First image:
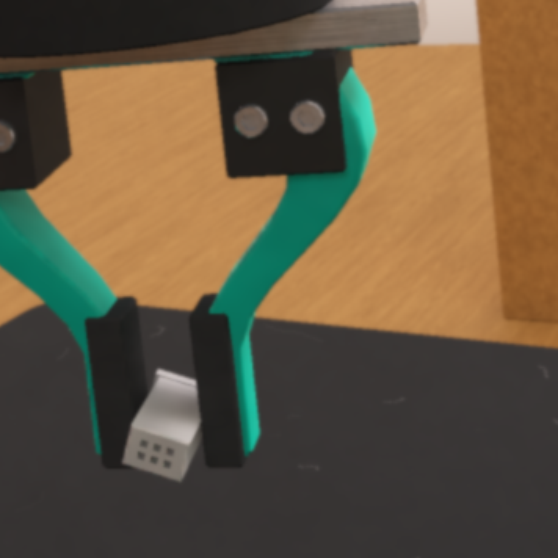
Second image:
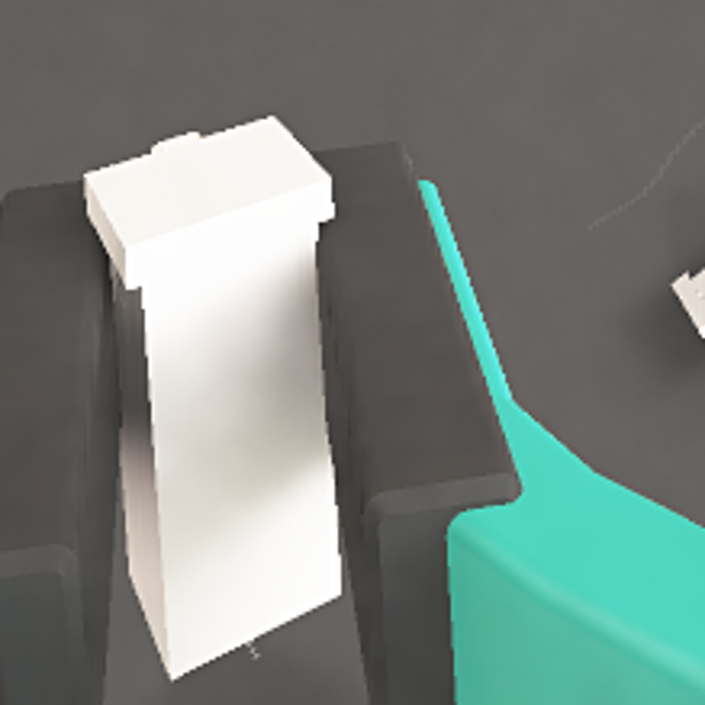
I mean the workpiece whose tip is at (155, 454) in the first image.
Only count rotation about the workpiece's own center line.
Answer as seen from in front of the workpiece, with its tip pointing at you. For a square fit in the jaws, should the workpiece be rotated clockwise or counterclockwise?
Counterclockwise

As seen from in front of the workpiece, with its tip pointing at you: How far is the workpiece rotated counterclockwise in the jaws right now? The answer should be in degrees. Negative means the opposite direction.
-20

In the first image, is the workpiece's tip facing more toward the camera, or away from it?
Toward

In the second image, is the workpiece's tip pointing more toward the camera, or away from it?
Away
